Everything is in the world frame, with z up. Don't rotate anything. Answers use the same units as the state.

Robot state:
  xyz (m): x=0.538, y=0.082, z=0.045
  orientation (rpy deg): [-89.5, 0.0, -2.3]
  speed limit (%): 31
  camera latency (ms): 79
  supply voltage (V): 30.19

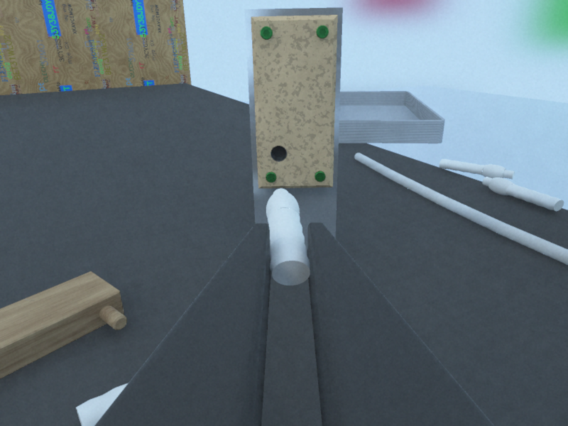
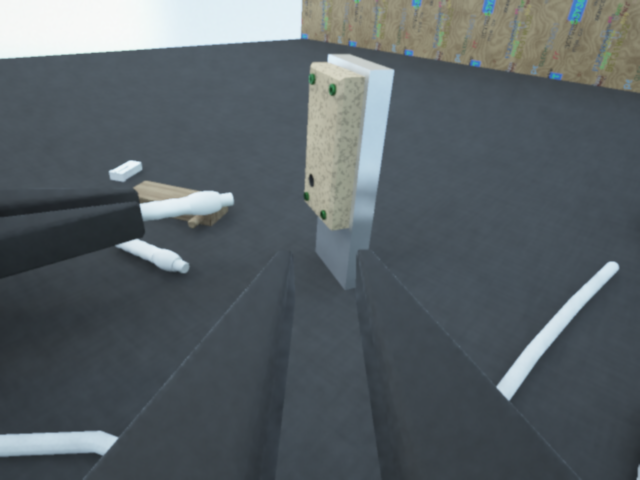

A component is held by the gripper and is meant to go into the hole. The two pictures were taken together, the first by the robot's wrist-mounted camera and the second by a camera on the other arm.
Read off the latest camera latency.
79 ms
